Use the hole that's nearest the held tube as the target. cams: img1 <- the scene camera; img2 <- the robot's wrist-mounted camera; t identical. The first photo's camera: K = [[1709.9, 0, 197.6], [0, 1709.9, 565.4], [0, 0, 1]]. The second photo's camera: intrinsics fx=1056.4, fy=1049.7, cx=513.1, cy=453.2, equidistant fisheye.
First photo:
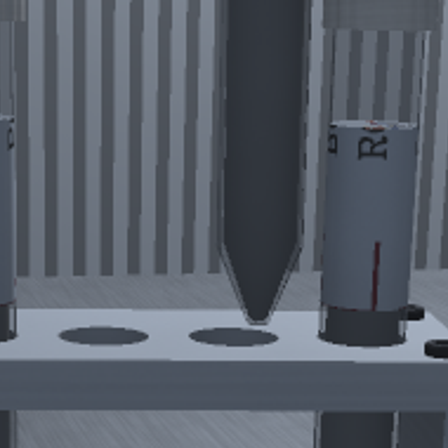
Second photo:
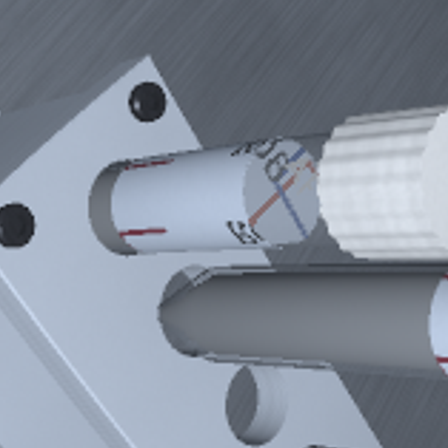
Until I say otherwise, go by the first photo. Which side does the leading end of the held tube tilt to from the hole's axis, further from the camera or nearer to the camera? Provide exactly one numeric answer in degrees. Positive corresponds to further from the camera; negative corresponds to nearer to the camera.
1

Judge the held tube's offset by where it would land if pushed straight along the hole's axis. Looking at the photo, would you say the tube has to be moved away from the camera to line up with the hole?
No

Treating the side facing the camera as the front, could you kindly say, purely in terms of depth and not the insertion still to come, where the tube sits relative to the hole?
Behind it

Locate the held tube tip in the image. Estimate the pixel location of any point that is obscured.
(257, 323)

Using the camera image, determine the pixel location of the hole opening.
(233, 336)

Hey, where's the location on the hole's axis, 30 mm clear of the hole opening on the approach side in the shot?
(239, 147)

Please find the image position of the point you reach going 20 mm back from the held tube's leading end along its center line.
(260, 200)

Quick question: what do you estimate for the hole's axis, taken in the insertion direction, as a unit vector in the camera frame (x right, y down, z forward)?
[-0.02, 0.94, 0.33]

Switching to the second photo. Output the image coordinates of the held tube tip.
(165, 313)

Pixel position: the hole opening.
(195, 311)

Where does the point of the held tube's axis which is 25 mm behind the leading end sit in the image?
(278, 315)

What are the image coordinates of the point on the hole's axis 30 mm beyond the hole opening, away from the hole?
(332, 314)

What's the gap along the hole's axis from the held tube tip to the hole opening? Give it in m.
0.0012 m

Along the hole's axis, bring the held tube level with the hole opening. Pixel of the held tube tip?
(160, 313)

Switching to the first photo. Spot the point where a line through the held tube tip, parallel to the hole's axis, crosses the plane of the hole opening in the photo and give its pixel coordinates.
(257, 330)
